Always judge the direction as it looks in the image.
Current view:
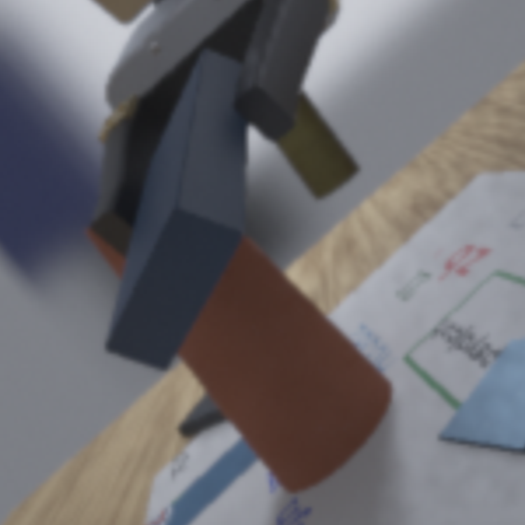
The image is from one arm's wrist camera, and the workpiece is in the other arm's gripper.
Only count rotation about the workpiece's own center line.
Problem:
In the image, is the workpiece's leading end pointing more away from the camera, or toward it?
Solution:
toward
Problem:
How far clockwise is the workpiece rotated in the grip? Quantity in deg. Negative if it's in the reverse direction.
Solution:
-22
